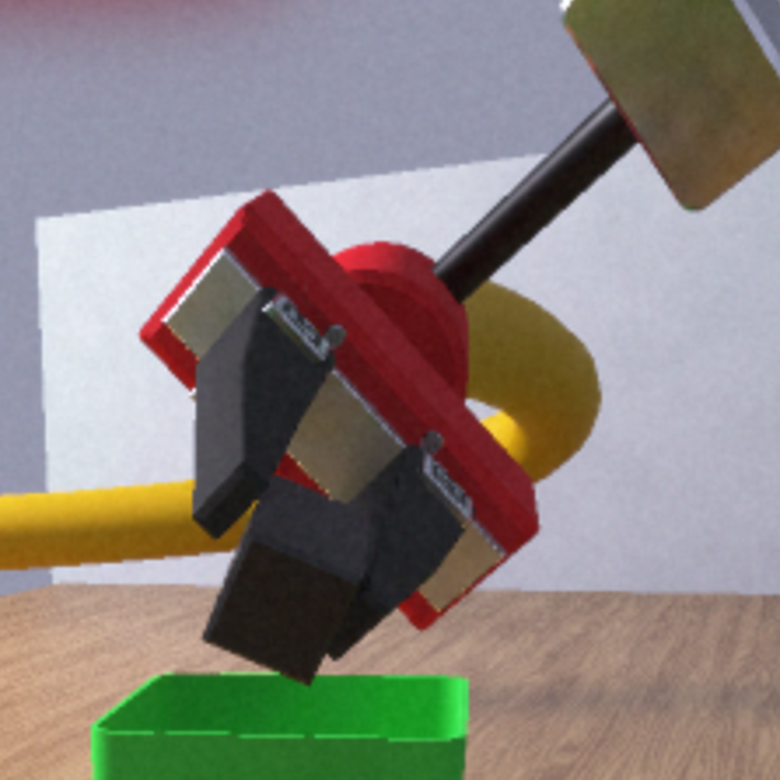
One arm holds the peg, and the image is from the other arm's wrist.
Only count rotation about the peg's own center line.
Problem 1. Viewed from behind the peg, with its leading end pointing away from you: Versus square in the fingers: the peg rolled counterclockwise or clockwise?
clockwise
